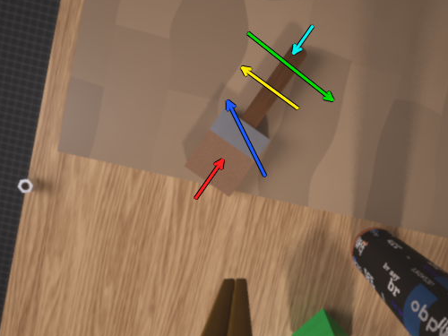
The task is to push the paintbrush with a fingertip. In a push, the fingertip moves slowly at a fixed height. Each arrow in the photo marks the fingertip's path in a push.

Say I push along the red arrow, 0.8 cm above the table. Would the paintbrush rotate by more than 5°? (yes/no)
no
